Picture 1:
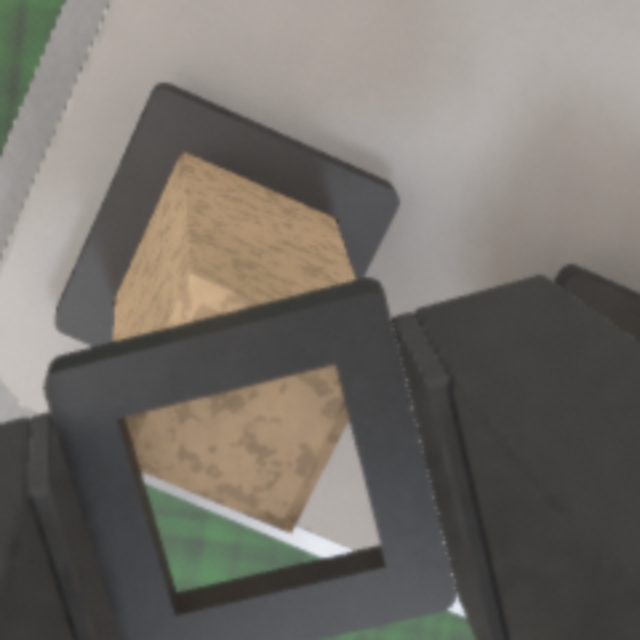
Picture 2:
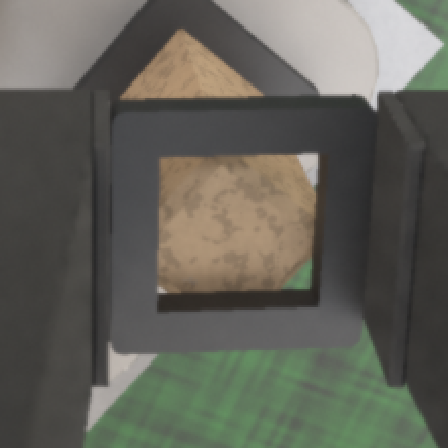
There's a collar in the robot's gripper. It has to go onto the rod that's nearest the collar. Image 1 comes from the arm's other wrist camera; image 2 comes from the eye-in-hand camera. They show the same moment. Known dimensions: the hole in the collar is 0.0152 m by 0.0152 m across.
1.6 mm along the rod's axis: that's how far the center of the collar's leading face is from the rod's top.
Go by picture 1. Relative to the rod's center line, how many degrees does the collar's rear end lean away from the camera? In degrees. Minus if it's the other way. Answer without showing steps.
0

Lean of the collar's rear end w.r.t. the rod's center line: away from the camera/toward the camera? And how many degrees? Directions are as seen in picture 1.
0 degrees

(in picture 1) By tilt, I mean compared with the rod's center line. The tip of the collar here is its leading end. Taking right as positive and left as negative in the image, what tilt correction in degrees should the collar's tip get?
-2°

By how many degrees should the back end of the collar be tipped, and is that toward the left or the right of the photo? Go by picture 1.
2°, toward the right.

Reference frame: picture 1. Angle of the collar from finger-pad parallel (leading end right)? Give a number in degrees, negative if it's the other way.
4

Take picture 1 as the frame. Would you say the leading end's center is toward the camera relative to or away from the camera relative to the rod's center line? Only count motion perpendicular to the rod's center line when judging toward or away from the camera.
away
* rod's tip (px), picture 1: (242, 413)
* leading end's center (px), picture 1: (252, 472)
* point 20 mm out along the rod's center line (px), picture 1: (255, 517)
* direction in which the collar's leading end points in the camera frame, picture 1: [0.06, -0.39, 0.92]
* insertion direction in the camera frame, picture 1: [0.02, -0.39, 0.92]
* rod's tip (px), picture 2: (227, 249)
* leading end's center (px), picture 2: (234, 217)
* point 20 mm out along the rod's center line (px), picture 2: (254, 342)
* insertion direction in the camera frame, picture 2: [-0.05, -0.39, 0.92]
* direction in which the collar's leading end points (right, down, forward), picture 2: [-0.09, -0.39, 0.92]
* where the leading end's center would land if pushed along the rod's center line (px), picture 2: (232, 211)
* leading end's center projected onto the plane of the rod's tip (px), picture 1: (251, 464)

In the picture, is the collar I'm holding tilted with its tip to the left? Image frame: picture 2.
Yes
